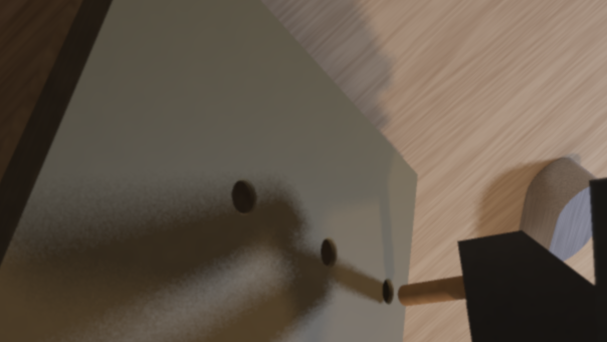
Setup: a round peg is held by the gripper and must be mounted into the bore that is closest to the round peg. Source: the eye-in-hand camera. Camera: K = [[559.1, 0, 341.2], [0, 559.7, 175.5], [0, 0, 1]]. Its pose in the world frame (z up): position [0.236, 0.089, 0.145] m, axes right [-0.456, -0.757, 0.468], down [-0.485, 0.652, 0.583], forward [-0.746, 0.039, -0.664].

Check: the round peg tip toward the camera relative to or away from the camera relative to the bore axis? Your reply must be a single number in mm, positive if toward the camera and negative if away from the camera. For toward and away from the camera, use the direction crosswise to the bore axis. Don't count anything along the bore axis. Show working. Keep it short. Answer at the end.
Tip at (405, 295), bore at (388, 291)
Gap along the axis ≈ 6.1 mm
Pushed straight in, it lands at (388, 295)
Its miss has a component of 0.5 px away from the camera
Scale that way ≈ 1.34 px/mm
Offset = 0.5 / 1.34 = 0.4 mm
So: -0.4
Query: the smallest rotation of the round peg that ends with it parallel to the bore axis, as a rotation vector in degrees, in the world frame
[2, -14, -16]
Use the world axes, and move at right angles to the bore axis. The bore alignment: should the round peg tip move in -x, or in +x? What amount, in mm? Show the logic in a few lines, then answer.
Move down in the image ≈ -1.4 mm, along [-0.32, 0.62, 0.71]
Move away from the camera ≈ -0.4 mm, along [-0.94, -0.25, -0.21]
x: -1.4 × -0.32 + -0.4 × -0.94 = 0.8 mm
So: +x, 0.8 mm
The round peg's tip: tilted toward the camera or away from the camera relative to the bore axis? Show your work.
If it were straight, the round peg would be seen about 65° from end-on
It's seen about 44° from end-on
Its back end leans 65 - 44 = 21° toward the camera, so its tip points away from the camera
So: away
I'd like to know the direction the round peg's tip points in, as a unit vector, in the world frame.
[-0.41, 0.66, -0.63]
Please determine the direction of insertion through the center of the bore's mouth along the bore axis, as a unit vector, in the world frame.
[-0.05, 0.74, -0.67]
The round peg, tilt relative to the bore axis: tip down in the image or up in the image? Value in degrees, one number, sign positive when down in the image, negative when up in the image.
5
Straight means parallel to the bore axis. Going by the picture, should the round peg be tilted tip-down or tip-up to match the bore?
tip-up
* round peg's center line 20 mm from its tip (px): (450, 289)
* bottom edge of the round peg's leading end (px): (406, 306)
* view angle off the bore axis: 63°
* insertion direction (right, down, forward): [-0.85, 0.12, 0.51]
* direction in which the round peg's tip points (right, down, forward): [-0.61, 0.26, 0.75]
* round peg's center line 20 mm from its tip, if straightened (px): (463, 295)
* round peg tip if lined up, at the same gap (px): (404, 291)
